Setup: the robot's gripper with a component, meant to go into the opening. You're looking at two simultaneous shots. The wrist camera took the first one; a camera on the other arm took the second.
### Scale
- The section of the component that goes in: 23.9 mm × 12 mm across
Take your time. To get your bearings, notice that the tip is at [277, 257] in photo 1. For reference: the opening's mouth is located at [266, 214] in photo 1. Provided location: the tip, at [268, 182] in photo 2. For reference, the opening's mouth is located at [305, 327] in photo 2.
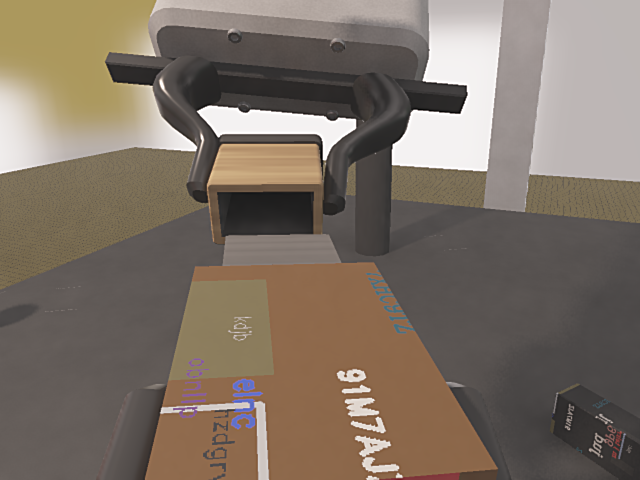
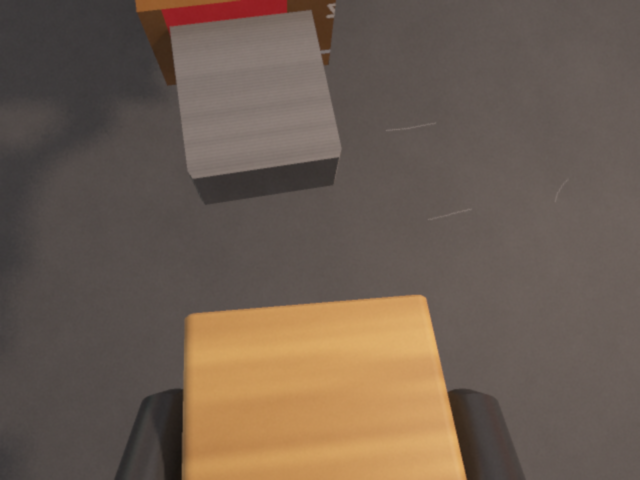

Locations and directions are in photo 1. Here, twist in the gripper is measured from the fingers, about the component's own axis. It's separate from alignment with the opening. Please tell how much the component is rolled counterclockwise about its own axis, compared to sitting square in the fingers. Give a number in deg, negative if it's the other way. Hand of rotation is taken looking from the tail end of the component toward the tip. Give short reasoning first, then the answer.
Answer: Across its tip, its midline runs from [229, 258] to [324, 256]
Square in the fingers, that would run from [229, 259] to [324, 255]
So it's rolled about 1° clockwise
Answer: -1
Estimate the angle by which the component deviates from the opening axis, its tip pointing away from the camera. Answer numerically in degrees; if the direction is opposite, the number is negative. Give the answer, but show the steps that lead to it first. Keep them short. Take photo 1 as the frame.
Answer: Tip at [277, 257]
50 mm back along its center line: [297, 387]
If it were straight, that would be at [269, 438]
The difference has a component of 45.4 px towards the camera
At about 4.43 px/mm, that's 45.4 / 4.43 = 10.2 mm
Its tail end leans asin(10.2 / 50) = 12° that way, so its tip points away from the camera
Answer: 12
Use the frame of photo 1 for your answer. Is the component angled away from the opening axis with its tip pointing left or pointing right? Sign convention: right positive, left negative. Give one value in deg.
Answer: -4
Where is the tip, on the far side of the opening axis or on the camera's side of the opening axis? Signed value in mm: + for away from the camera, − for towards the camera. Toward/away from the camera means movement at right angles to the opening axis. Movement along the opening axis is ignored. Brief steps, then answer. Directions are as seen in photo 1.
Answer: Photo 1: tip at [277, 257], opening at [266, 214]
Photo 2: tip at [268, 182], opening at [305, 327]
Let g be the gap along the axis, d the offset away from photo 1's camera, and s the offset to the right in photo 1
s ≈ 3.6 mm
In photo 1 it looks 9.8 mm out along the axis: 0.49 g + 0.87 d - 0.02 s = 9.8
In photo 2 it looks 24.1 mm out along the axis: 0.95 g - 0.31 d - 0.01 s = 24.1
Solving: g = 24.6 mm, d = -2.5 mm
Answer: -2.5
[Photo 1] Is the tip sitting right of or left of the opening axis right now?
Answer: right
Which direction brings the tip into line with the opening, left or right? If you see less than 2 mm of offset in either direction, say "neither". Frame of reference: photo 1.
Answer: left
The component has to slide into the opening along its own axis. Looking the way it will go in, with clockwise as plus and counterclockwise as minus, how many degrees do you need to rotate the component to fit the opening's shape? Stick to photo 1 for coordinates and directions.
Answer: -2°
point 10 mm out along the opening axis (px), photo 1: [264, 233]
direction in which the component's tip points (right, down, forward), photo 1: [-0.14, -0.35, 0.93]
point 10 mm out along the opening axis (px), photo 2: [299, 265]
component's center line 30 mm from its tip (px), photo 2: [242, 30]
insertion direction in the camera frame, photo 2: [0.11, 0.88, -0.46]
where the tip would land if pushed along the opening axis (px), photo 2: [279, 324]
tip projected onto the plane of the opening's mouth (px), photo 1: [279, 208]
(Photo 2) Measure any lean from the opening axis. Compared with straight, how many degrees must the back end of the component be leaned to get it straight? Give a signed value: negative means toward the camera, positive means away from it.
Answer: +12°
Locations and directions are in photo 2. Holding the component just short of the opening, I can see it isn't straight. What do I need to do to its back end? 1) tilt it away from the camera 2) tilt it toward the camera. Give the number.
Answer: 1
